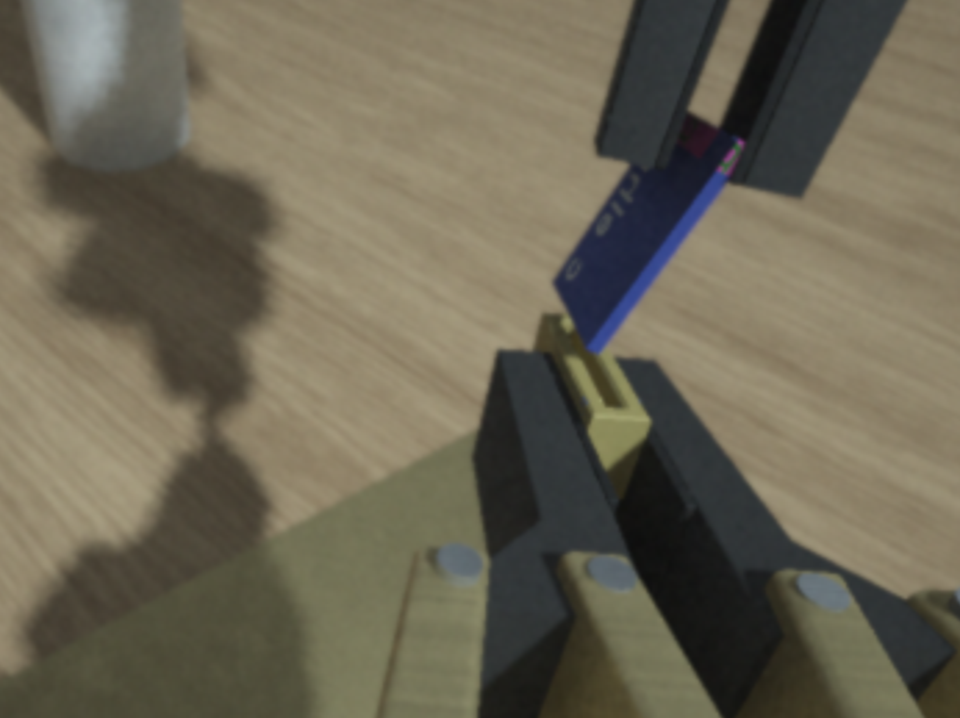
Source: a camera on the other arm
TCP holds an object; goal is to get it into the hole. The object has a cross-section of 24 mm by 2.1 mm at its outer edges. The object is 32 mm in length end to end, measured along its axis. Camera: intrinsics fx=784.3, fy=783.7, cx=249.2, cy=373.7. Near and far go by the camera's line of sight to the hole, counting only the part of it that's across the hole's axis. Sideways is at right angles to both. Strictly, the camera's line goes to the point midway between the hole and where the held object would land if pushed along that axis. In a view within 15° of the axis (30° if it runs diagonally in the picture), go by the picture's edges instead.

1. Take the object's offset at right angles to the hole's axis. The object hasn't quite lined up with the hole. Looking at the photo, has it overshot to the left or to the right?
It has overshot to the left.
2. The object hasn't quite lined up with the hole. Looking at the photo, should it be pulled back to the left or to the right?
It should be pulled back to the right.
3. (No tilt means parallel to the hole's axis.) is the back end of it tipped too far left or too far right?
right
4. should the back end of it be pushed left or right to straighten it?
left
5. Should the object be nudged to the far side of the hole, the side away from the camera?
No
